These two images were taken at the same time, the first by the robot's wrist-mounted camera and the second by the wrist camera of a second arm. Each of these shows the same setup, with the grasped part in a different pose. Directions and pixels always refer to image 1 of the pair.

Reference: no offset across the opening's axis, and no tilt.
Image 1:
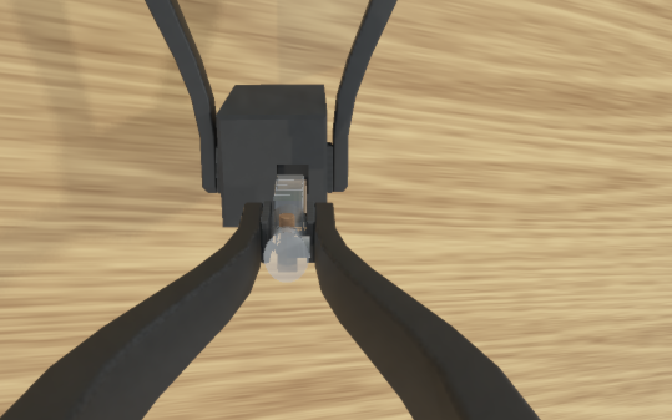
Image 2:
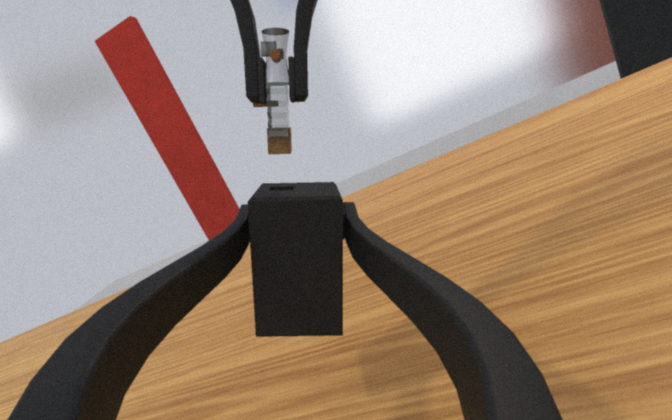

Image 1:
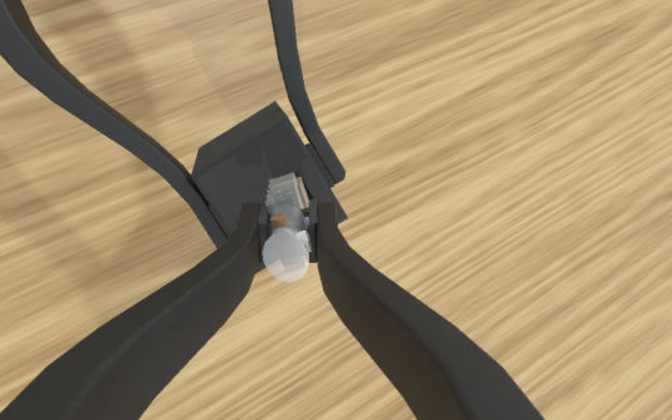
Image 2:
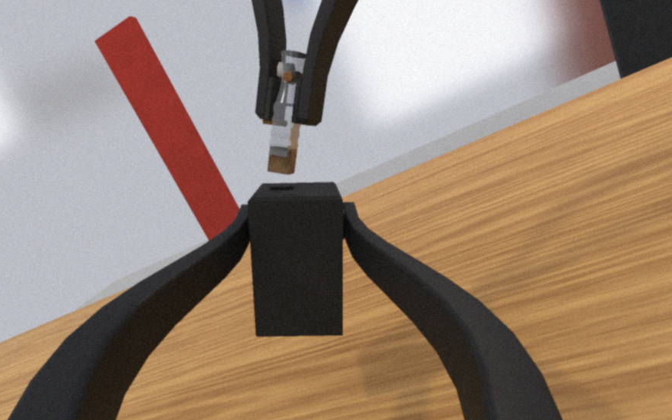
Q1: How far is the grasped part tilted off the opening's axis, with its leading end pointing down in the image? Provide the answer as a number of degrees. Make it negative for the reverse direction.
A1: -6
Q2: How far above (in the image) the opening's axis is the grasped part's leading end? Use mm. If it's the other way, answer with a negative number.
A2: +1.2
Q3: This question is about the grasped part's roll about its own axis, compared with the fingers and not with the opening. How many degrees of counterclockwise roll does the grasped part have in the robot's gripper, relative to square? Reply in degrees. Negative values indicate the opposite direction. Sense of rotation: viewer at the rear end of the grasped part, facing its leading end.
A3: +18
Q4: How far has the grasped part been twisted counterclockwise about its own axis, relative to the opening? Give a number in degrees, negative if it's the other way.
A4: -12
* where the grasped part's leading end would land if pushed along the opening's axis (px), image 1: (289, 189)
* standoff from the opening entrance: 6.4 mm

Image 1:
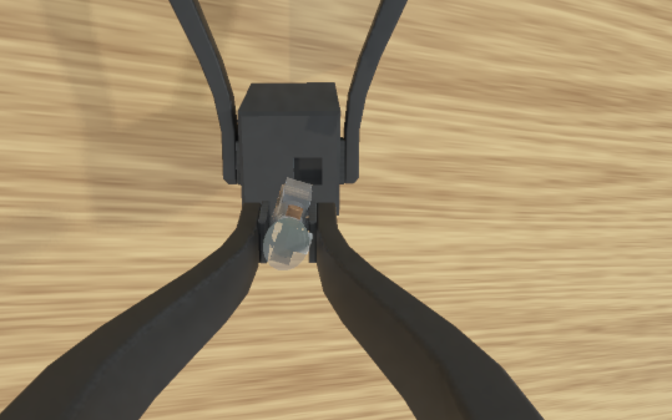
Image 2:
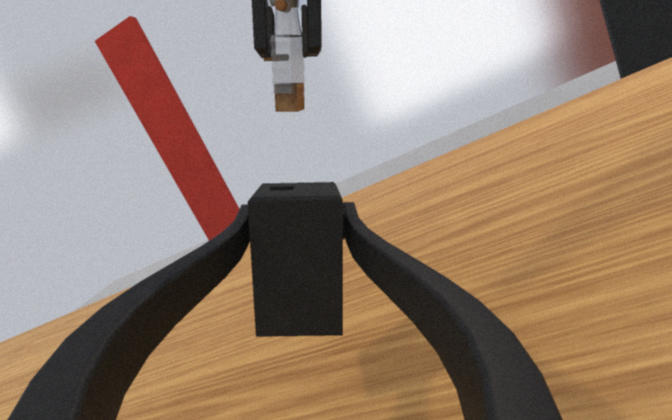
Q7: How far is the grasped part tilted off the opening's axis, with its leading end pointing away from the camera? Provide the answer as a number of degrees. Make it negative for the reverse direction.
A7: +8
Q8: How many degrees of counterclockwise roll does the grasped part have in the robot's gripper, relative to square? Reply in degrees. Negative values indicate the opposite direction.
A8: -17
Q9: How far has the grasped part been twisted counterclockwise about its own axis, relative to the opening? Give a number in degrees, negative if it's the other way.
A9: -17
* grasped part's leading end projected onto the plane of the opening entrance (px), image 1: (294, 171)
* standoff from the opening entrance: 29.3 mm
